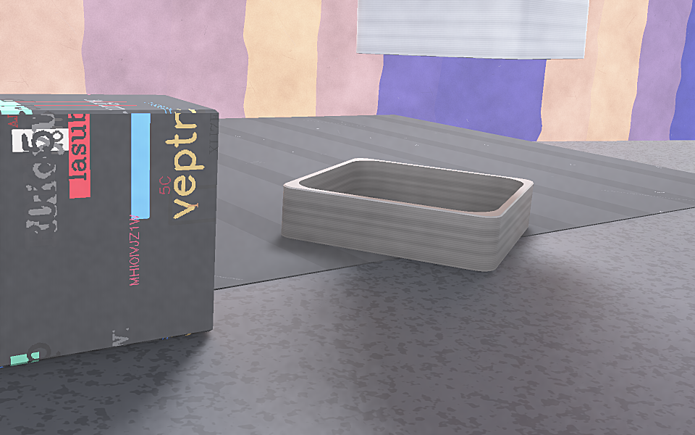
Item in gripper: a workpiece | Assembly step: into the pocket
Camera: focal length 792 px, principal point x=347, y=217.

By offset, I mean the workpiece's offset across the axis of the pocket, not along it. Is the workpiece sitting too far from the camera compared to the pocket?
Yes
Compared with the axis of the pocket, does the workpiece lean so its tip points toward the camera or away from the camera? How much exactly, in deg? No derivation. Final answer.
Toward, 1°
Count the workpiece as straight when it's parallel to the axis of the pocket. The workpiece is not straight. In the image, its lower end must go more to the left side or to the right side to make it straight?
left
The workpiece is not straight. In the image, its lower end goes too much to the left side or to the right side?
right
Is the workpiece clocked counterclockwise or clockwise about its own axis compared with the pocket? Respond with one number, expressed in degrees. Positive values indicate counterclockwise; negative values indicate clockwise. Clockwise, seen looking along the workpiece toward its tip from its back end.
-15
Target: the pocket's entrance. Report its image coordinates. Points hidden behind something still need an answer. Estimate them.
x=416, y=182
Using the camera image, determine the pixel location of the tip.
x=471, y=55
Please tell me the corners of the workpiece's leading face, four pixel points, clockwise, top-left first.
x=347, y=53, x=439, y=53, x=590, y=58, x=515, y=59
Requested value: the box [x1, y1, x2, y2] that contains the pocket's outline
[288, 158, 528, 215]
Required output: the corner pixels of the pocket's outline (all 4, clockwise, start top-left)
x=288, y=185, x=360, y=158, x=528, y=180, x=491, y=215
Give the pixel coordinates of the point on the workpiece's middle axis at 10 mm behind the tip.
x=473, y=24
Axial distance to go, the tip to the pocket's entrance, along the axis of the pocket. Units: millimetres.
41.5 mm
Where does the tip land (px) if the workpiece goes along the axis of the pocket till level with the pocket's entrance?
x=459, y=179
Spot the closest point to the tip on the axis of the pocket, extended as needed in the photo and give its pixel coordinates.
x=427, y=53
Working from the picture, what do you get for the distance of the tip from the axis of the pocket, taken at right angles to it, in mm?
18.7 mm
